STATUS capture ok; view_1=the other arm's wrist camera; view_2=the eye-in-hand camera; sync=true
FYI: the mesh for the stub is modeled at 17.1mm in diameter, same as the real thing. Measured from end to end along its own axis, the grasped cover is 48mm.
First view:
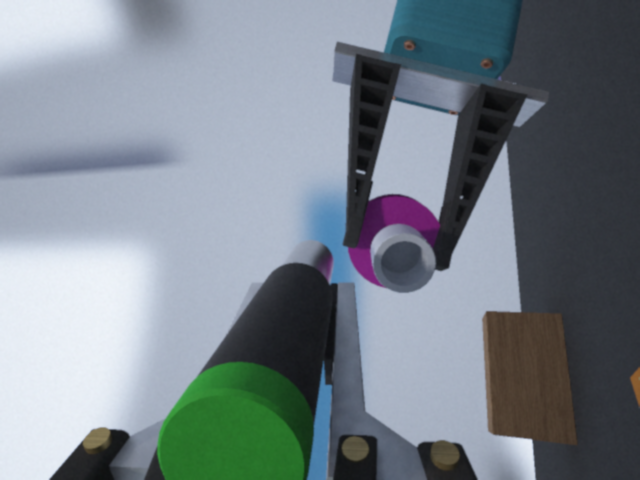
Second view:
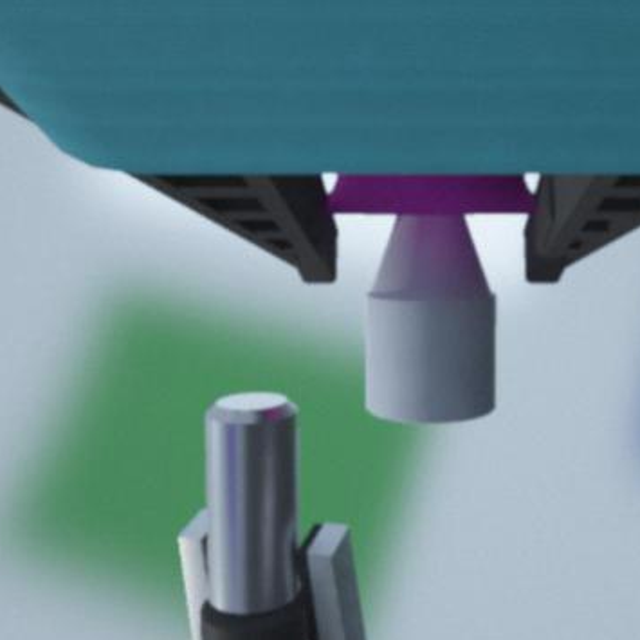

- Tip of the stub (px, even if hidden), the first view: (311, 260)
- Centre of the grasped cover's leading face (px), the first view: (404, 263)
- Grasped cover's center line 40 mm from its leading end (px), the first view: (393, 241)
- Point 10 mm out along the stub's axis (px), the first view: (314, 254)
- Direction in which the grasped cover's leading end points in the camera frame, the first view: [-0.10, 0.20, -0.98]
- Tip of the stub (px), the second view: (252, 400)
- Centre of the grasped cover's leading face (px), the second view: (430, 406)
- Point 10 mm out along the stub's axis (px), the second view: (251, 348)
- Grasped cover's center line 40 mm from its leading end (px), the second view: (430, 183)
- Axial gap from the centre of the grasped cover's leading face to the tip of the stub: 0.9 mm
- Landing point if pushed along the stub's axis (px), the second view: (430, 411)
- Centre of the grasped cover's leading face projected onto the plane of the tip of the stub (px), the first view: (404, 264)

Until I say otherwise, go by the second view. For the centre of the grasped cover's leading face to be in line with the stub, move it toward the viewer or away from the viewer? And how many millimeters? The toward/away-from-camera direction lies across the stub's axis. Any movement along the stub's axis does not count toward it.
Away, 11.7 mm

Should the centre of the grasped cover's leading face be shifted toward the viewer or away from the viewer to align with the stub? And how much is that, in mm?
Away, 11.7 mm

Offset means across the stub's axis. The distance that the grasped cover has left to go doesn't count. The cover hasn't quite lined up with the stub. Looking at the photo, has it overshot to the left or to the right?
It has overshot to the right.
